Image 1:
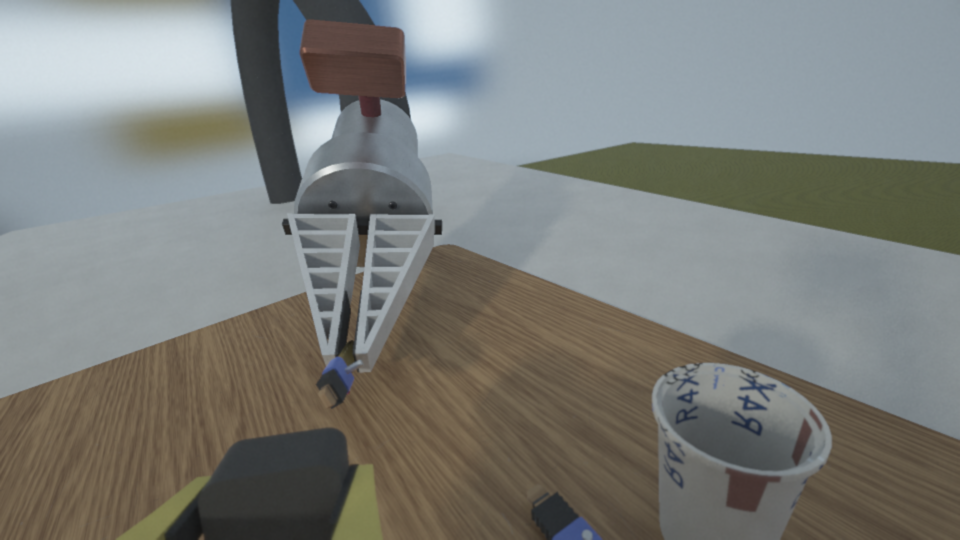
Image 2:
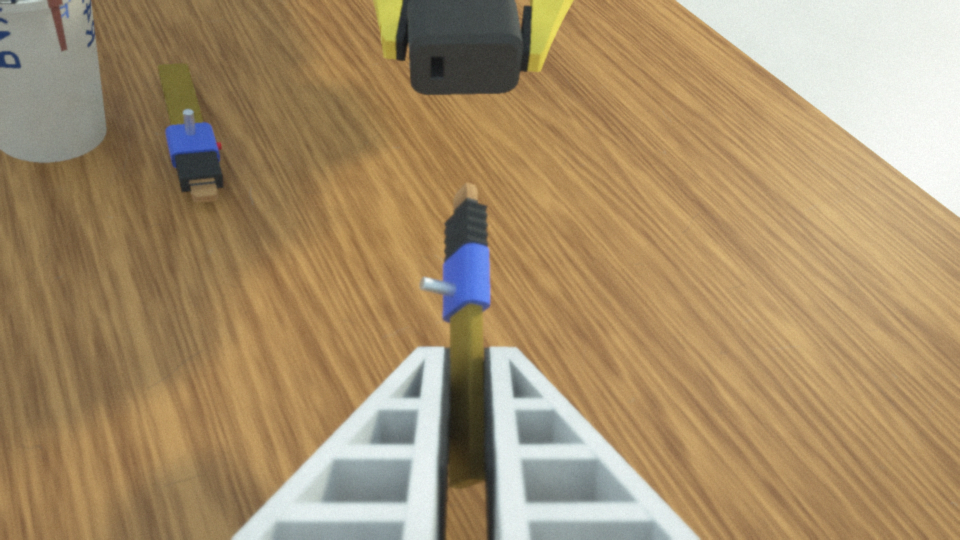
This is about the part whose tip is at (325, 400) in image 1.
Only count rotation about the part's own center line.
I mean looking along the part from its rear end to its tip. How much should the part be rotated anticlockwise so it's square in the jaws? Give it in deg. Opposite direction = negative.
28
